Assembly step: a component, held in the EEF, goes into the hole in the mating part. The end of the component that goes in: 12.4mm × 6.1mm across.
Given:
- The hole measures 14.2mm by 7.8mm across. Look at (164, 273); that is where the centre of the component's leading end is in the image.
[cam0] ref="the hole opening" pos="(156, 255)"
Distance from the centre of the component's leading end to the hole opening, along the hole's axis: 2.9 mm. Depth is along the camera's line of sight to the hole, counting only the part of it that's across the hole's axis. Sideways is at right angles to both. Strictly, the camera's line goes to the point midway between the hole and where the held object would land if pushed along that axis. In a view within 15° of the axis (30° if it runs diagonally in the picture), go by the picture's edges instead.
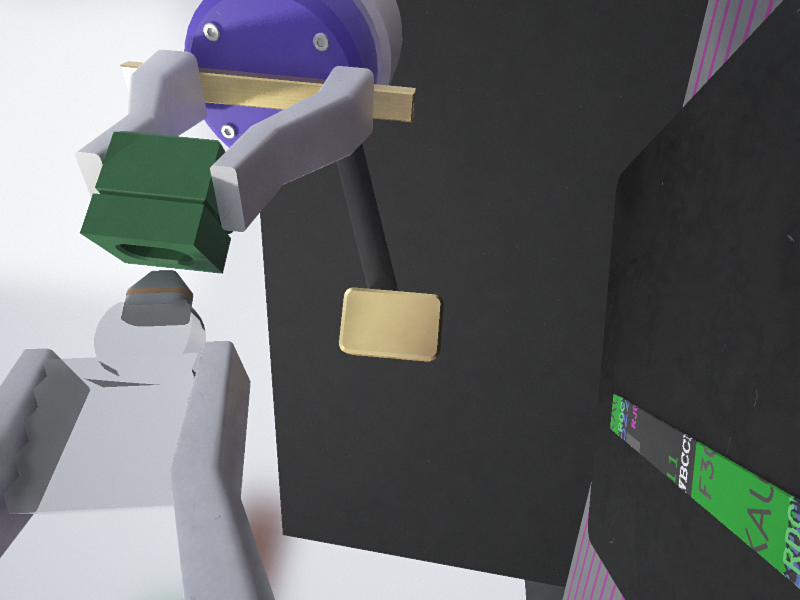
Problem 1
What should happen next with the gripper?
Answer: Swing the component's rear end 4 deg left and 12 deg farther from the camera, pivoting on its tip. Move the component 2.3 mm left and 1.5 mm closer to the camera. Then slide it straight in.

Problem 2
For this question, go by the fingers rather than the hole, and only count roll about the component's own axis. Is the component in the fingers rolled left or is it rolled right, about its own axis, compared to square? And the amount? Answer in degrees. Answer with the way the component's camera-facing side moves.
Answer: 0 deg

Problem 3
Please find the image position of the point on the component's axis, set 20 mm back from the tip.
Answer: (147, 365)

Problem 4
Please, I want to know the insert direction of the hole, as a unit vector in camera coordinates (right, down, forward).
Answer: [0.11, -0.95, 0.29]

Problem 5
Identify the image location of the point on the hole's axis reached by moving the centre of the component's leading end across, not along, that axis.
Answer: (152, 268)

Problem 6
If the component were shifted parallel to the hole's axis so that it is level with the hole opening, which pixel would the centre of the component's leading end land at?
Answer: (168, 260)
